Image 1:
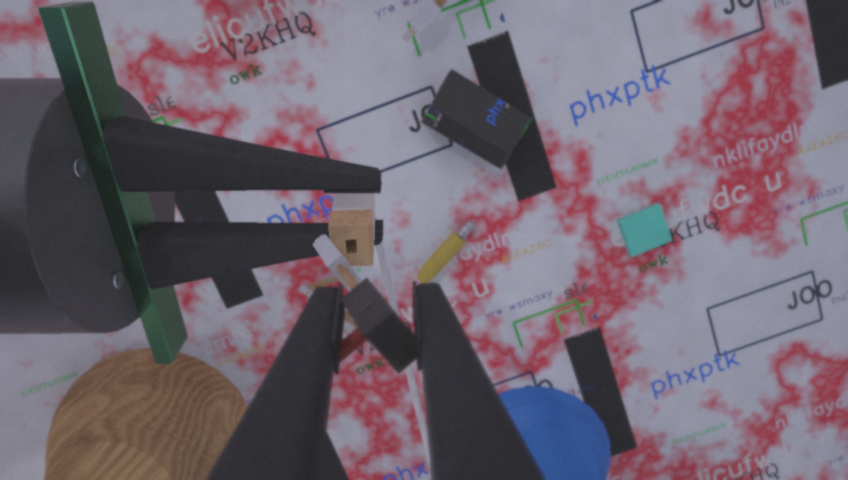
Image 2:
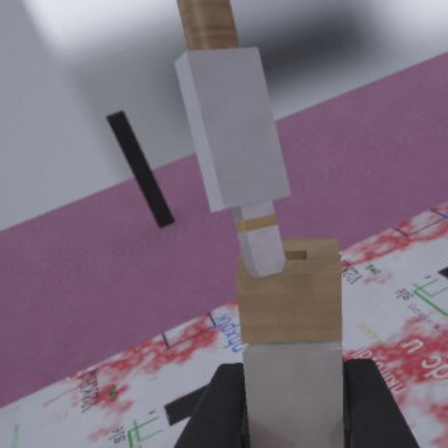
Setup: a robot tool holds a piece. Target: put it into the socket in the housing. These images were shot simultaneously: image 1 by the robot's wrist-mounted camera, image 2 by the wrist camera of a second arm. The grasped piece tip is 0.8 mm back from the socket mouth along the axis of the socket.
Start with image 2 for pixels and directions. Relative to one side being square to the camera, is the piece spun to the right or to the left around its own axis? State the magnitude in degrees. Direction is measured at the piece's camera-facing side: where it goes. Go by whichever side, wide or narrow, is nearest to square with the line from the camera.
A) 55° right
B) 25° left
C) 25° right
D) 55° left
C
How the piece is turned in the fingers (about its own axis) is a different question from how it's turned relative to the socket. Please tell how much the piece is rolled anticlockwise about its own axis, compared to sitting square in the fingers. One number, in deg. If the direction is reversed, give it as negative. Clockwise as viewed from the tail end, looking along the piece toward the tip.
34
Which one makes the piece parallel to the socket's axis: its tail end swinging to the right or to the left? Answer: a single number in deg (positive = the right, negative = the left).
10
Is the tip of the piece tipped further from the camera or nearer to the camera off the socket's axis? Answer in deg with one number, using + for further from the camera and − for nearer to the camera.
-20
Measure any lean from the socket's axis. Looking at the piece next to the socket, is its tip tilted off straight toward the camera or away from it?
Its tip is tilted off toward the camera.
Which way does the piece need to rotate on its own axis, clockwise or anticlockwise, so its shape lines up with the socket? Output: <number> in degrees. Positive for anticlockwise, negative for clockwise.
-32
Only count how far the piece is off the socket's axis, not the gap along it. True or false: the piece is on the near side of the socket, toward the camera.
True
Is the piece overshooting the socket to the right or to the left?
left
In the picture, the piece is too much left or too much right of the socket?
Too much left
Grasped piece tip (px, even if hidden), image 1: (321, 241)
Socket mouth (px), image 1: (351, 246)
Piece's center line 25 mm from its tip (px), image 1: (347, 276)
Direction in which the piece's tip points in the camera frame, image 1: [-0.39, -0.28, 0.88]
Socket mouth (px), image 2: (289, 255)
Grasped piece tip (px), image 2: (268, 274)
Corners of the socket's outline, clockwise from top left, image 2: (273, 251), (306, 250), (306, 259), (272, 260)
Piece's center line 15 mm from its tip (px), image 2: (235, 135)
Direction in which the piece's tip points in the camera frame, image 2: [0.21, 0.97, 0.15]
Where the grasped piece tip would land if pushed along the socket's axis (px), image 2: (268, 281)
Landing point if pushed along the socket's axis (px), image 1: (322, 239)
